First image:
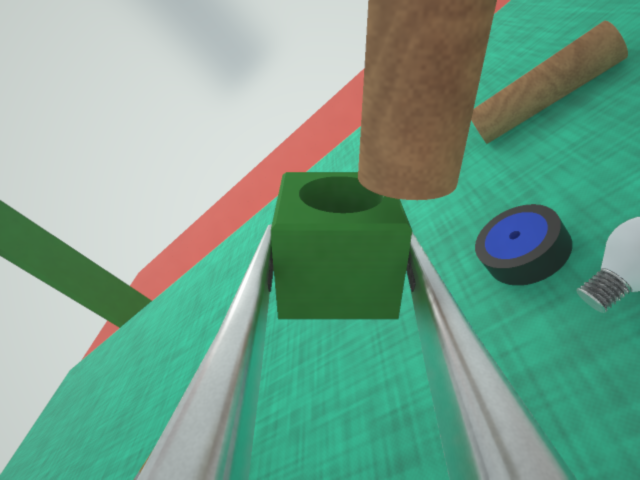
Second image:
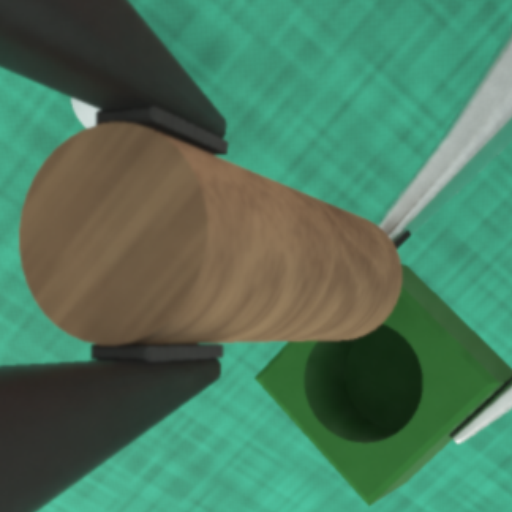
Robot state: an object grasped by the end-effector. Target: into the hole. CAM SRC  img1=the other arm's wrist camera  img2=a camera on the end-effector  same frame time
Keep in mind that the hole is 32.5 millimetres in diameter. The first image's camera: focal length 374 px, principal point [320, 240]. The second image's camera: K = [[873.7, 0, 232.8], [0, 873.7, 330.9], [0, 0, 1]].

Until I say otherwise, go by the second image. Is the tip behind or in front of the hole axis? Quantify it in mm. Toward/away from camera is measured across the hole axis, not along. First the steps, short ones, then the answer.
The second image: tip at [340, 277], hole at [361, 381]
The first image: tip at [406, 178], hole at [341, 193]
Let g be the gap along the axis, d the offset away from the second image's camera, and s the offset downward in the second image
s ≈ -26.7 mm
In the second image it looks 0.6 mm out along the axis: 0.29 g + 0.94 d + 0.19 s = 0.6
In the first image it looks 5.3 mm out along the axis: 0.9 g + 0.32 d + 0.29 s = 5.3
Solving: g = 13.9 mm, d = 1.8 mm
Answer: behind, 1.8 mm
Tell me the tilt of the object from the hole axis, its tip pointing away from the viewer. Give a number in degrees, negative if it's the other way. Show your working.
Tip at [340, 277]
50 mm back along its center line: [261, 262]
If it were straight, that would be at [261, 262]
The difference has a component of 0.0 px toward the viewer
At about 4.64 px/mm, that's 0.0 / 4.64 = 0.0 mm
Its tail end leans asin(0.0 / 50) = 0° that way
Answer: 0
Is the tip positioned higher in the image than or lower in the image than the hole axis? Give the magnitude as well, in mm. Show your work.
Tip at [340, 277], hole at [361, 381]
Gap along the axis ≈ 13.7 mm
Pushed straight in, it lands at [356, 280]
Its miss has a component of 101.0 px toward the top of the picture
Scale that way ≈ 3.78 px/mm
Offset = 101.0 / 3.78 = 26.7 mm
Answer: higher, 26.7 mm
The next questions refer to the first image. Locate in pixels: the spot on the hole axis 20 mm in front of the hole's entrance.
[342, 141]
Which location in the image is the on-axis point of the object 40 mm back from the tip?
[425, 38]
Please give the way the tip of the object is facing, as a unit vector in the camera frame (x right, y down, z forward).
[0.00, 0.84, 0.54]
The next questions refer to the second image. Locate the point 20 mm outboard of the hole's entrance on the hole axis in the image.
[338, 385]
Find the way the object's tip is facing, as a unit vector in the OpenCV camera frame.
[0.42, 0.00, 0.91]
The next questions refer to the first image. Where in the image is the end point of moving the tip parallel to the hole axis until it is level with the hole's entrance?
[401, 215]
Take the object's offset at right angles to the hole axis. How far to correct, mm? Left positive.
22.4 mm
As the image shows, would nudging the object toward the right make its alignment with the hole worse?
Yes
